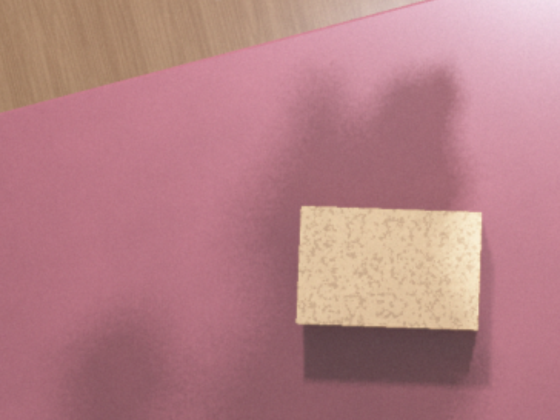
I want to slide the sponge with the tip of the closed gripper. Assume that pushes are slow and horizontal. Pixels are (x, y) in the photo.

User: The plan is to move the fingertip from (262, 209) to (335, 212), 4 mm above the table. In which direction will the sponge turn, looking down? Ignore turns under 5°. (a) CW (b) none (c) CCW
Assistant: a

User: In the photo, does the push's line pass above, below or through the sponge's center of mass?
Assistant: Above it

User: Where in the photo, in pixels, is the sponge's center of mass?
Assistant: (390, 269)
